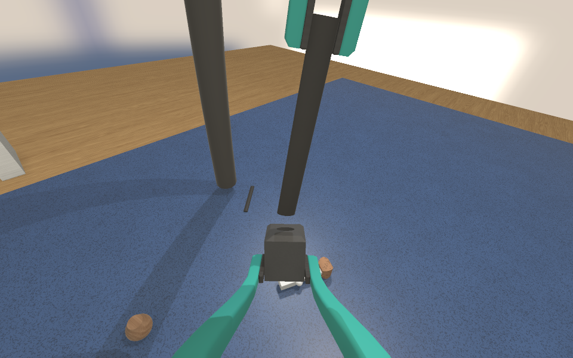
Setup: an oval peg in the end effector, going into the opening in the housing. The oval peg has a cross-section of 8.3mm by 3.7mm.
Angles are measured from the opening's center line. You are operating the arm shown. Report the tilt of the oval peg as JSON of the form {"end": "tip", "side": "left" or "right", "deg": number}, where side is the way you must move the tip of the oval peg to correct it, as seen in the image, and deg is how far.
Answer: {"end": "tip", "side": "right", "deg": 8}
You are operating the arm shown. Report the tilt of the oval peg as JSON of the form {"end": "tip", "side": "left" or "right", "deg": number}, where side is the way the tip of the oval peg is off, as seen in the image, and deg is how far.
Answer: {"end": "tip", "side": "left", "deg": 8}
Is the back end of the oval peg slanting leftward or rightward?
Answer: It slants rightward.
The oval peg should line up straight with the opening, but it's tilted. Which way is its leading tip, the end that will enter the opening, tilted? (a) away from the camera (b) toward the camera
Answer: a
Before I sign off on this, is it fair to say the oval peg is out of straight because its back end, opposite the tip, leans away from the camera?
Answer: No
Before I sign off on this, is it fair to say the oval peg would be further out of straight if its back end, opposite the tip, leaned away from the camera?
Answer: No
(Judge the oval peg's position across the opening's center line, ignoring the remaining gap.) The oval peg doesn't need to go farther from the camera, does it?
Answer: Yes, it does.
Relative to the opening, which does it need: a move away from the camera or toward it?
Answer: away
